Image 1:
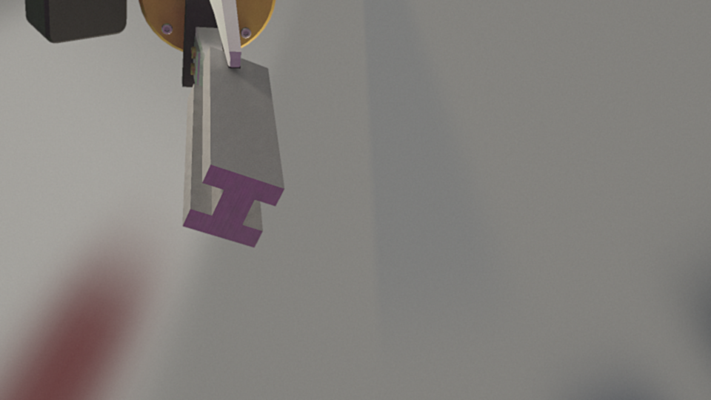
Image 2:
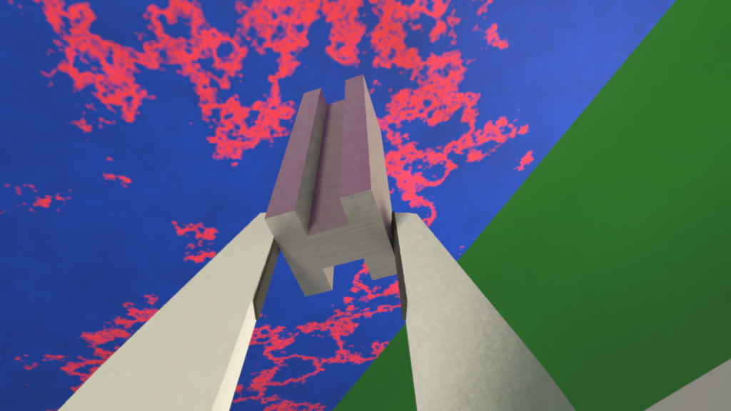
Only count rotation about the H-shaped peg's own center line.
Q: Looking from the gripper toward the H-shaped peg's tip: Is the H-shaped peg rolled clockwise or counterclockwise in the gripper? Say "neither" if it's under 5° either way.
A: counterclockwise
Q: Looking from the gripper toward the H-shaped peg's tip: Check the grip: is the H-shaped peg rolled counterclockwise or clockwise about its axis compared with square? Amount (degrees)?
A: counterclockwise, 18°
